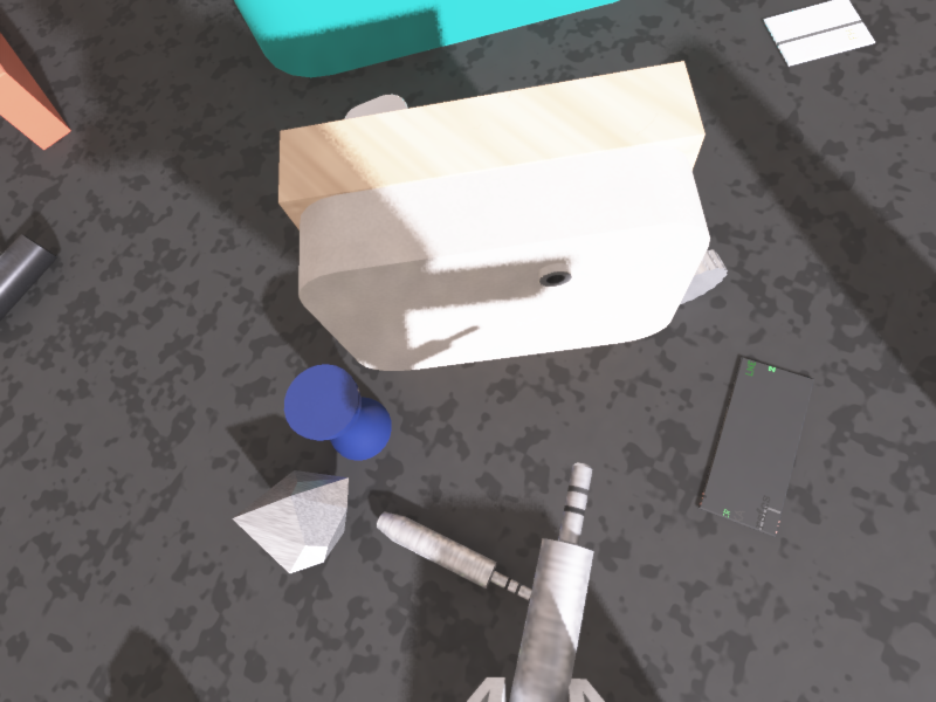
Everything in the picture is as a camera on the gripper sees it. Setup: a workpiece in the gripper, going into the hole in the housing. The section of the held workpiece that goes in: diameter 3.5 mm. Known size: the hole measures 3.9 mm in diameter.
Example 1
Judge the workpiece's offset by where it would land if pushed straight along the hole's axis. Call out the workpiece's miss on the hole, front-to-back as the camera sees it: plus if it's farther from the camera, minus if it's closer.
-3.3 mm
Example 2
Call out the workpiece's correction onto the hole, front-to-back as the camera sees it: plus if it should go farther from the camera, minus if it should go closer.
+3.3 mm
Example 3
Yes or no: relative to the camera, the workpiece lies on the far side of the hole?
No
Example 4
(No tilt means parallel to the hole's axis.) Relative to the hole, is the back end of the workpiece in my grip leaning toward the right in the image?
No
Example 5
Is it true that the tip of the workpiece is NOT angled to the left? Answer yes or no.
yes
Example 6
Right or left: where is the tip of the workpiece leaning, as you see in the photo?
right
